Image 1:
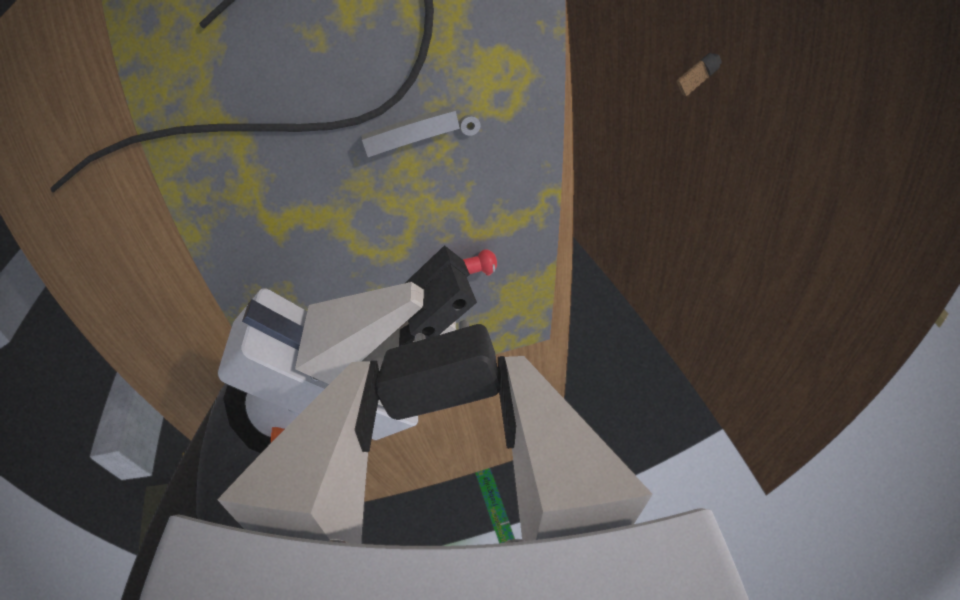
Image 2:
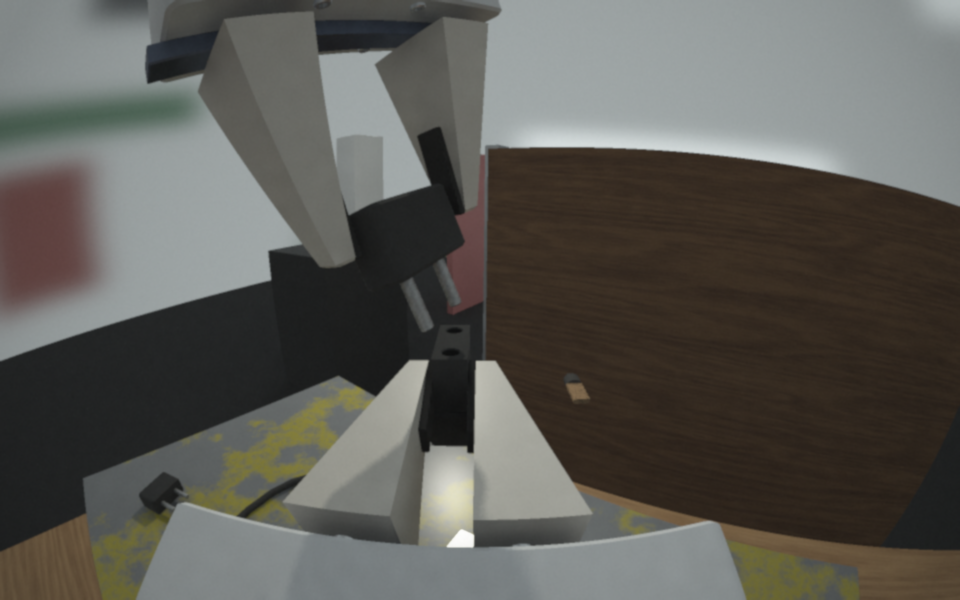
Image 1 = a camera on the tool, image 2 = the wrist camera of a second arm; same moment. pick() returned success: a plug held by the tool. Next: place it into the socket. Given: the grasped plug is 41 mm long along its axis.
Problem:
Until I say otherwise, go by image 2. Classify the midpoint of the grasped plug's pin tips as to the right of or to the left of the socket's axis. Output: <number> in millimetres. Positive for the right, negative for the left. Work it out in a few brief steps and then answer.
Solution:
Leading end at (442, 316), socket at (452, 340)
Gap along the axis ≈ 8.8 mm
Pushed straight in, it lands at (443, 341)
Its miss has a component of 8.8 px to the left
Scale that way ≈ 2.97 px/mm
Offset = 8.8 / 2.97 = 3.0 mm
Final answer: -3.0
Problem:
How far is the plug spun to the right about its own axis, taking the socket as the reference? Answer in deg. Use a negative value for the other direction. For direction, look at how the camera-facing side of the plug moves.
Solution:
-26
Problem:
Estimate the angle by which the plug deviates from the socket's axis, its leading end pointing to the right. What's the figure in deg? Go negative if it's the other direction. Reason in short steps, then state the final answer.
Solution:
Leading end at (442, 316)
30 mm back along its center line: (406, 231)
If it were straight, that would be at (440, 224)
The difference has a component of 34.4 px to the left
At about 3.19 px/mm, that's 34.4 / 3.19 = 10.8 mm
Its tail end leans asin(10.8 / 30) = 21° that way, so its leading end points to the right
Final answer: +21
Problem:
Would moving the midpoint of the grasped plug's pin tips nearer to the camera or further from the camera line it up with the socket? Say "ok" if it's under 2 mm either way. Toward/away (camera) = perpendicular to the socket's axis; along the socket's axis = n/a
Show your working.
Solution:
Image 2: leading end at (442, 316), socket at (452, 340)
Image 1: leading end at (441, 330), socket at (443, 318)
Let g be the gap along the axis, d the offset away from image 2's camera, and s the offset to the right in image 2
s ≈ -3.0 mm
In image 2 it looks 7.9 mm out along the axis: 0.92 g + 0.38 d = 7.9
In image 1 it looks -2.1 mm across the axis (right is positive): 0.8 d + 0.6 s = -2.1
Solving: g = 8.7 mm, d = -0.4 mm
Final answer: ok
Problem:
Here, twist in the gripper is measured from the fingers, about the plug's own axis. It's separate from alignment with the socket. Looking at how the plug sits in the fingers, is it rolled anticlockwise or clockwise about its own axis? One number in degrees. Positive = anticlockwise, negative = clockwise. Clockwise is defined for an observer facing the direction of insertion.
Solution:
+16
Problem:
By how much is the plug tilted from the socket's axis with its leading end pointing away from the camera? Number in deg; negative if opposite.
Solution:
-3
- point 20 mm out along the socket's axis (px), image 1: (454, 352)
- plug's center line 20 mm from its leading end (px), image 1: (439, 357)
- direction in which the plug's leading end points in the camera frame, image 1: [-0.04, -0.41, 0.91]
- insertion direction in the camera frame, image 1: [-0.27, -0.63, 0.73]
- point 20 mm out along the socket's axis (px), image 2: (451, 282)
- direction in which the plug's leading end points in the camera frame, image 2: [0.36, 0.90, 0.25]
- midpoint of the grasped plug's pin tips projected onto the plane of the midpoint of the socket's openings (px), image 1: (437, 316)
